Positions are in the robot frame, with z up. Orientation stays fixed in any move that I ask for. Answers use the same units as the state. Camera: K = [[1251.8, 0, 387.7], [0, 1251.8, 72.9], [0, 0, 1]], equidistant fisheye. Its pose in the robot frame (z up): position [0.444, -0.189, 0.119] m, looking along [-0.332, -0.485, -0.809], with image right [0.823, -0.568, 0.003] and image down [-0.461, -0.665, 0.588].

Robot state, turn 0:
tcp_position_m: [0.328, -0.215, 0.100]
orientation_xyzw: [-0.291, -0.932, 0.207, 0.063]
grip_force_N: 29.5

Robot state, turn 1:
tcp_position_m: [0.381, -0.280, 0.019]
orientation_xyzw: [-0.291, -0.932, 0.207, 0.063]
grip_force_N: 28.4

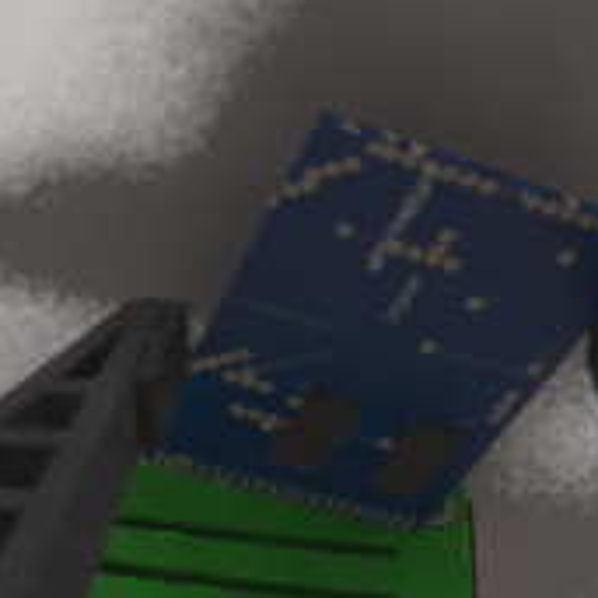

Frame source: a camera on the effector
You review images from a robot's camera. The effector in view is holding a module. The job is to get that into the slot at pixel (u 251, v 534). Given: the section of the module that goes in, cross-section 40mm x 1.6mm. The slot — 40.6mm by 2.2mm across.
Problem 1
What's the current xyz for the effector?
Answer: [0.381, -0.280, 0.019]
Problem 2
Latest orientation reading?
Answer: [-0.291, -0.932, 0.207, 0.063]
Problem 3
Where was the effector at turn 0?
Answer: [0.328, -0.215, 0.100]
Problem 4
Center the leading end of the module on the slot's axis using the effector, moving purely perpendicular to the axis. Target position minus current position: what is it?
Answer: [-0.002, 0.002, 0.004]
